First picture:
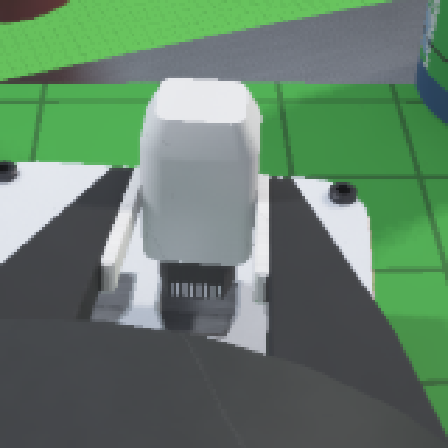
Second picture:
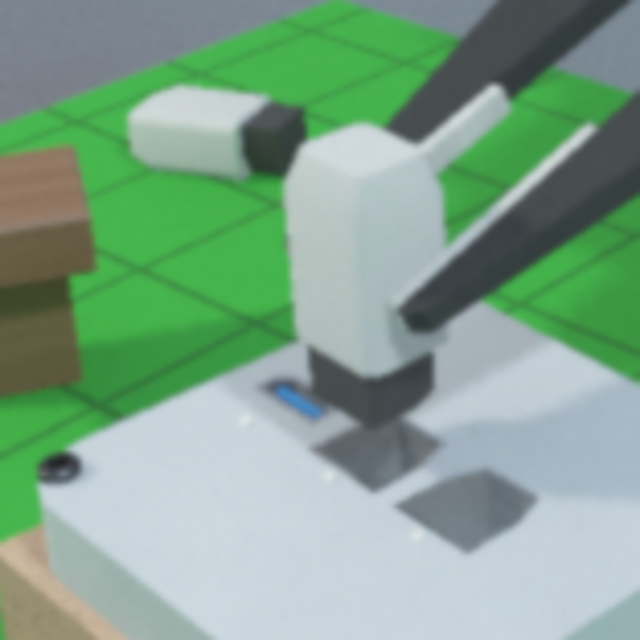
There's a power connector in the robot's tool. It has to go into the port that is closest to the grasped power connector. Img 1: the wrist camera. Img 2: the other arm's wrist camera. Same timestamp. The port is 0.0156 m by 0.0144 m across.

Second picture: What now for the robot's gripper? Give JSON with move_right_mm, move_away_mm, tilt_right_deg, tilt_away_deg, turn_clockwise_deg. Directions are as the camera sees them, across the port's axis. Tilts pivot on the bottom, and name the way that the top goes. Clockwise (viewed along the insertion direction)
{"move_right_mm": 0.0, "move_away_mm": 0.0, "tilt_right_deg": 0, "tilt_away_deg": 0, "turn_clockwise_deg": 0}

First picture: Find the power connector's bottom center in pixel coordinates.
(198,272)

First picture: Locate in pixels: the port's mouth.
(197,305)

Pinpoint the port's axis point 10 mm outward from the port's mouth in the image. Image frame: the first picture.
(198,271)

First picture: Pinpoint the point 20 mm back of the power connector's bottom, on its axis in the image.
(200,195)

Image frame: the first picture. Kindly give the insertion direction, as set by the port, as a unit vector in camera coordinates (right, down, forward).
[-0.01, 0.77, 0.64]

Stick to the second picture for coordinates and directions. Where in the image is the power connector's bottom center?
(378,395)

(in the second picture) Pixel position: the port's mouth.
(381,449)

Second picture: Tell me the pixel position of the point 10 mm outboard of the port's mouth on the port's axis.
(377,393)

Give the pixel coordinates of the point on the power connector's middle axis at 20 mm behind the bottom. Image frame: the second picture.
(369,279)

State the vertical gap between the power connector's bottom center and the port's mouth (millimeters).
9.6

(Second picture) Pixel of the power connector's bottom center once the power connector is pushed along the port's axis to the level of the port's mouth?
(382,449)

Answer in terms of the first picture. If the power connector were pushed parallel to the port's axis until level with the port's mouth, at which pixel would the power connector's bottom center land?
(197,305)
